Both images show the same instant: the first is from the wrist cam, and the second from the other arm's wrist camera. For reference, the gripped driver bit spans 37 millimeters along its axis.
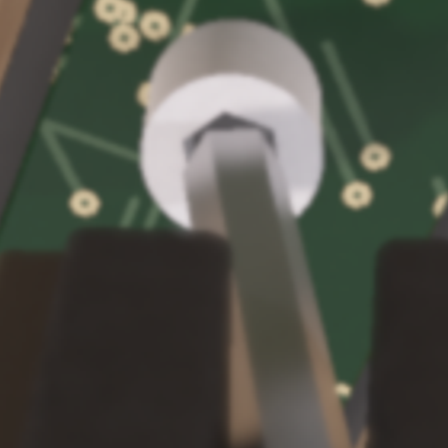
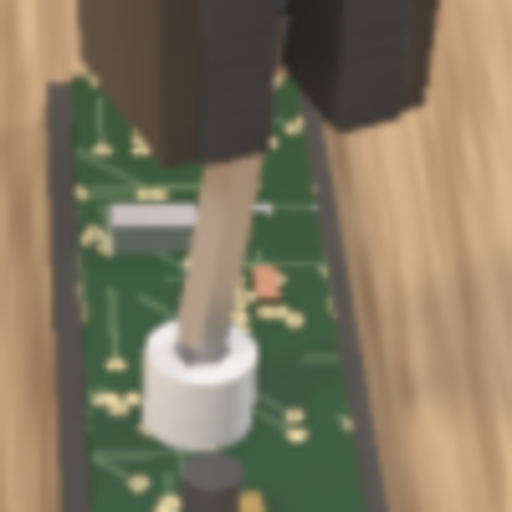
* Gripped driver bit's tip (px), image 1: [232, 168]
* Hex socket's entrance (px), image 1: [232, 159]
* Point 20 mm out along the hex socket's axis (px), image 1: [223, 340]
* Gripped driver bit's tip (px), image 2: [202, 337]
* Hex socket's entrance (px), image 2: [201, 350]
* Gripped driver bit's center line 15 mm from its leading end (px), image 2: [226, 204]
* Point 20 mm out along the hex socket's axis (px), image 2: [211, 174]
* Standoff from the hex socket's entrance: 1.4 mm
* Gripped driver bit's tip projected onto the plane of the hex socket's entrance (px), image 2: [201, 349]
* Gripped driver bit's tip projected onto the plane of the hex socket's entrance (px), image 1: [232, 157]
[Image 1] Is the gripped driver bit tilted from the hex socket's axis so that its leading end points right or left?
Left
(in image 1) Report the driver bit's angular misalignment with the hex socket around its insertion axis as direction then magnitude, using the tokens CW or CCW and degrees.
CCW 21
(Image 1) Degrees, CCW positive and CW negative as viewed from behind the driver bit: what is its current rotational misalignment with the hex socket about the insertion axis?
21°
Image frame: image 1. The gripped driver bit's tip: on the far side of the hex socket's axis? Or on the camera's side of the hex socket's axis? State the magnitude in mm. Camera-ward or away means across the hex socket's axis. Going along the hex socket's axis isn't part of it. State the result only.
Camera's side, 0.1 mm
